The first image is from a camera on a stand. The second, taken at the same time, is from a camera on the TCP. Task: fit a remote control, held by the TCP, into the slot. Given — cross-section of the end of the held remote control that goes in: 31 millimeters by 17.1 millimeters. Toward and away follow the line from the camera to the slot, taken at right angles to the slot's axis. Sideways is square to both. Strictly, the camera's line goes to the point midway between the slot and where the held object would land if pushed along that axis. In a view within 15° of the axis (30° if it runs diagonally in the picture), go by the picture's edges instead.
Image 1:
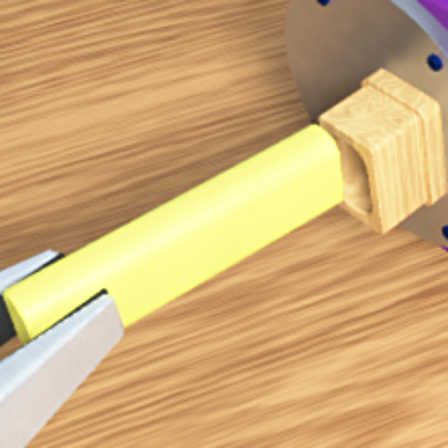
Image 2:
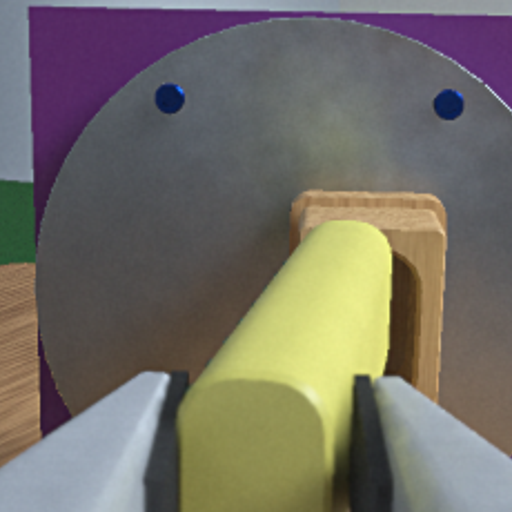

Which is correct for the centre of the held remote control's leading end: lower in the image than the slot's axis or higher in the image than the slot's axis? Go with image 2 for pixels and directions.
higher
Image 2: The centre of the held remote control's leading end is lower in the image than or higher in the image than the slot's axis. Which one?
higher
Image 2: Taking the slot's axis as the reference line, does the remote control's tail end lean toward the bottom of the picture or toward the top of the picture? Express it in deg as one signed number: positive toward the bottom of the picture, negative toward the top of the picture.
-2
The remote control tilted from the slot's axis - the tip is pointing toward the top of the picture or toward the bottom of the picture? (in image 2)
down
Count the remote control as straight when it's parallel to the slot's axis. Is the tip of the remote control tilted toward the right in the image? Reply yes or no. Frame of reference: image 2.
yes
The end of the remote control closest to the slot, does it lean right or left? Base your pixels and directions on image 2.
It leans right.
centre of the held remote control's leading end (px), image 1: [328, 162]
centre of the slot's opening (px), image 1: [350, 176]
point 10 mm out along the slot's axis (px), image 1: [329, 192]
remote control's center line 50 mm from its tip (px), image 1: [202, 232]
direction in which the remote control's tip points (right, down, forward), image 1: [0.74, -0.42, 0.52]
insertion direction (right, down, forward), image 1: [0.67, -0.49, 0.56]
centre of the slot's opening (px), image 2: [368, 334]
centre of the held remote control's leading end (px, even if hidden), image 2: [344, 302]
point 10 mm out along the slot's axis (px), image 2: [370, 348]
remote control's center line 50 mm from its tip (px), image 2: [314, 368]
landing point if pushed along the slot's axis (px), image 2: [343, 296]
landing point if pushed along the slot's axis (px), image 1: [339, 155]
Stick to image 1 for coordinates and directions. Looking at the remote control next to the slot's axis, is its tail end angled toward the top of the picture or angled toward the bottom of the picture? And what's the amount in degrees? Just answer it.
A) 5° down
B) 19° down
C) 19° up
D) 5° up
D
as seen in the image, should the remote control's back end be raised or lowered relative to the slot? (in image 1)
it should be lowered.
